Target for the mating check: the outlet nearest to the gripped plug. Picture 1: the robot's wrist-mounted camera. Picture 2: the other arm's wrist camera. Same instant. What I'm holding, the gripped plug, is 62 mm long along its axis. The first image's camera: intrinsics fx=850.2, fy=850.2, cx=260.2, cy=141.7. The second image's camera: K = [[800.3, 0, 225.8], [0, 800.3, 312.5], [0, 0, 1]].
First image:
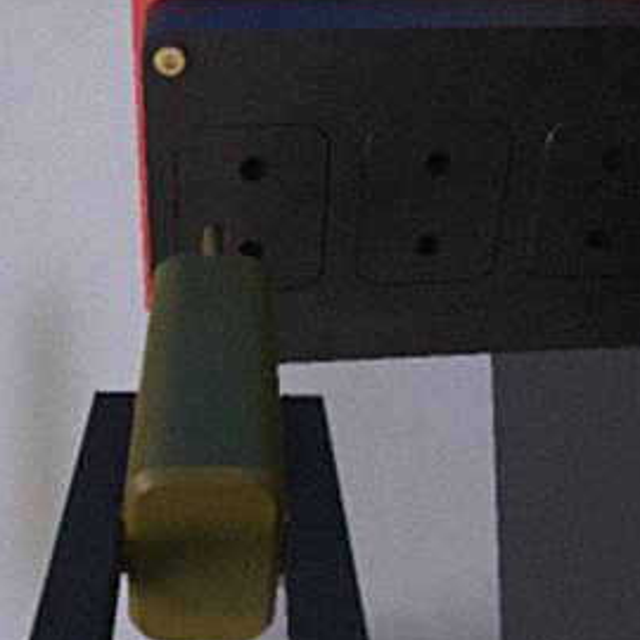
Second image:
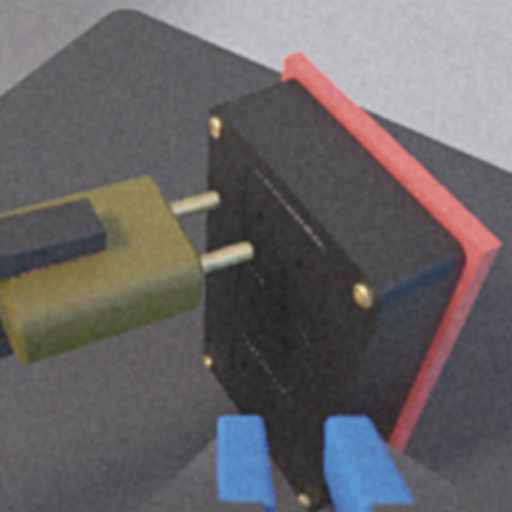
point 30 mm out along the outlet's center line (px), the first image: [267, 296]
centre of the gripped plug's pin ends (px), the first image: [214, 272]
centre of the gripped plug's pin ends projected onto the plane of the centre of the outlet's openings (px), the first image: [211, 241]
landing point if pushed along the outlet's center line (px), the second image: [270, 207]
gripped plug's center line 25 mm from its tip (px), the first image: [210, 364]
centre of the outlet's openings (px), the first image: [252, 211]
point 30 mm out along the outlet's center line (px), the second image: [184, 289]
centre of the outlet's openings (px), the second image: [281, 245]
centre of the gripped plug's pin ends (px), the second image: [233, 223]
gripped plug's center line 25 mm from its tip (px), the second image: [143, 250]
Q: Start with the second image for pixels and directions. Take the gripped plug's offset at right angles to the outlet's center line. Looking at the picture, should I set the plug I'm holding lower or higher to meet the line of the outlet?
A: lower
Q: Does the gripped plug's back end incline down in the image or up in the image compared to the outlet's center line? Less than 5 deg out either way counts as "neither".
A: up
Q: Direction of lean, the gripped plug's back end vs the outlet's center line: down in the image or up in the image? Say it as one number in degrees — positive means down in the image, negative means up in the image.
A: -6
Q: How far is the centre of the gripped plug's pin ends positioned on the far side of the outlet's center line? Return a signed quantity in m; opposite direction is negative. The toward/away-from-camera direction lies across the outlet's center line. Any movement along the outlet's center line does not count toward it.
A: -0.0029
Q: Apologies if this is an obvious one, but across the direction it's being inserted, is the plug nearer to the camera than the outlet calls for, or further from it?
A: nearer
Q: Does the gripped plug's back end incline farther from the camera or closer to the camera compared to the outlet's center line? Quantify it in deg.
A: 1 deg closer
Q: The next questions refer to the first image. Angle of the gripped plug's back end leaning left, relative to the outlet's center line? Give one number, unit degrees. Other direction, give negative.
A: 5
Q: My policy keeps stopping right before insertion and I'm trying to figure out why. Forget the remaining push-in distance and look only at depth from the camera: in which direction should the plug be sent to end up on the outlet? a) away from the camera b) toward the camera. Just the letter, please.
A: b
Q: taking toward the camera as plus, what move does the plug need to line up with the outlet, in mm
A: +5.7 mm
